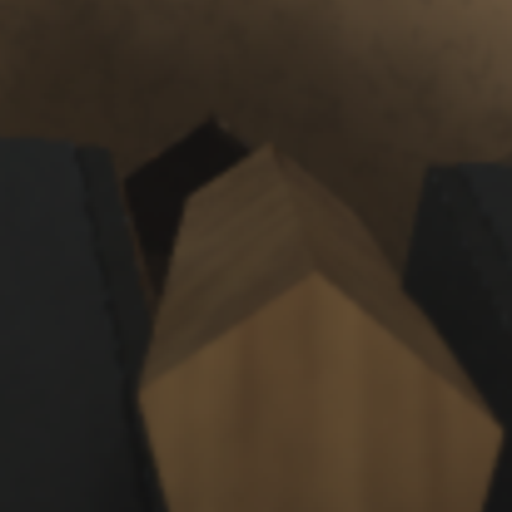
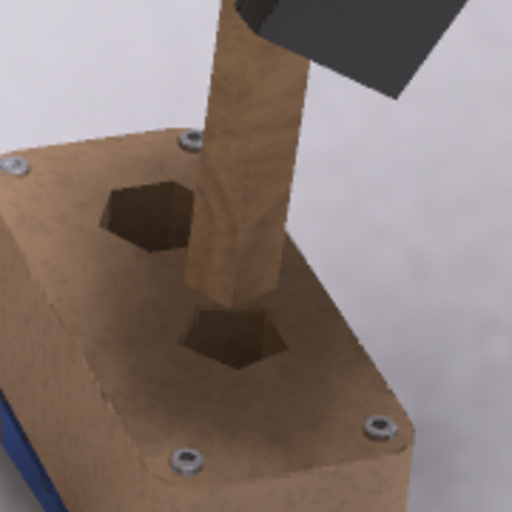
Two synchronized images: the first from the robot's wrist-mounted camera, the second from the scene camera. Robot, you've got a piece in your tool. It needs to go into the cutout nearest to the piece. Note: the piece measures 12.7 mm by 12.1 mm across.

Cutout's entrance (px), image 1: [211, 217]
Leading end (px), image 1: [269, 233]
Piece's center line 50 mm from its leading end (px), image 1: [289, 334]
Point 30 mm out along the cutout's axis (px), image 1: [282, 278]
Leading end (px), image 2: [229, 275]
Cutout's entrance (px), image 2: [234, 334]
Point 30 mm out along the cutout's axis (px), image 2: [249, 150]
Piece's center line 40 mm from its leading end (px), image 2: [260, 55]
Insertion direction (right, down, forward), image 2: [-0.09, 0.84, 0.53]
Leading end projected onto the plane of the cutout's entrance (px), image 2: [226, 320]
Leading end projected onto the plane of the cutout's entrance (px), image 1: [252, 219]
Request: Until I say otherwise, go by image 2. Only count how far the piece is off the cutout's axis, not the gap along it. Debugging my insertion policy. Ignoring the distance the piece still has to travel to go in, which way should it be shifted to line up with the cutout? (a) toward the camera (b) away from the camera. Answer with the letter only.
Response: a
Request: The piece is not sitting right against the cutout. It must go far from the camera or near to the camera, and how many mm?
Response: Near to the camera, by 3 mm.
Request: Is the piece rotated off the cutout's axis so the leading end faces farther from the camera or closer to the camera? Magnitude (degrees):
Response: Farther, 9.3°
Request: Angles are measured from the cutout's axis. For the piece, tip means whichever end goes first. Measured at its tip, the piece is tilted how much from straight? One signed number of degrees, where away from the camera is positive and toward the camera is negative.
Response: +9.3°
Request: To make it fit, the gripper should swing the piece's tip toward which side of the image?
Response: Right
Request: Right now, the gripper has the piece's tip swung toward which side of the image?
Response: Left
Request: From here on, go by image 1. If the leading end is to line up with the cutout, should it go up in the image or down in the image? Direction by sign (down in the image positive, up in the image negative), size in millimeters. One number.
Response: 0
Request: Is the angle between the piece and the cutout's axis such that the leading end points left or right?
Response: Right
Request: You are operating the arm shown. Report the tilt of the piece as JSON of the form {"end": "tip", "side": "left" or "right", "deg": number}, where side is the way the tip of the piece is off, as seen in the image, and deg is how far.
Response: {"end": "tip", "side": "right", "deg": 9.4}
